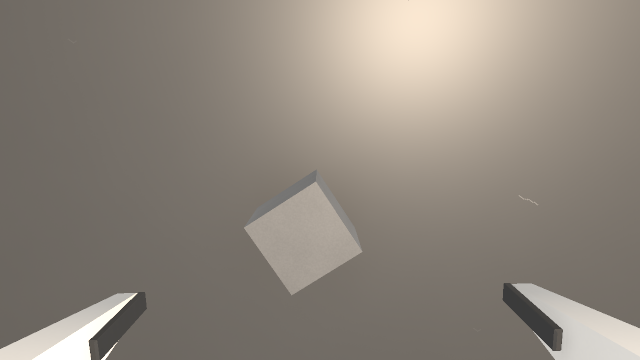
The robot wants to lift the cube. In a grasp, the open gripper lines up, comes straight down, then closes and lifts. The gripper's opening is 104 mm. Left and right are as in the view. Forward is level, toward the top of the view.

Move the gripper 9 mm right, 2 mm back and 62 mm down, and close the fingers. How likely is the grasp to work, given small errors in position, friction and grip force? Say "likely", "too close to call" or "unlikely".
too close to call

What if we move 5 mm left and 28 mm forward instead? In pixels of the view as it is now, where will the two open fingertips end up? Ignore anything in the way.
(120, 208) and (490, 199)

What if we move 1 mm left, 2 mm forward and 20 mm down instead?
(169, 267) and (472, 260)

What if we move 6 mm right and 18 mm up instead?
(139, 333) and (560, 323)

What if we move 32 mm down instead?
(184, 259) and (462, 252)

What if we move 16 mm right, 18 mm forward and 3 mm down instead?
(200, 239) and (557, 230)
